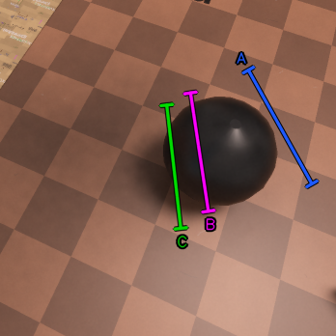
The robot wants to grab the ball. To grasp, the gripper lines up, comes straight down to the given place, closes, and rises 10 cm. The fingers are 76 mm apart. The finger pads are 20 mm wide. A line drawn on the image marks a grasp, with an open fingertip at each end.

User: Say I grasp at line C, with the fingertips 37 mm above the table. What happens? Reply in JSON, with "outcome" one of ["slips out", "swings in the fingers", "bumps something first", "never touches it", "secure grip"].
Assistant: {"outcome": "slips out"}
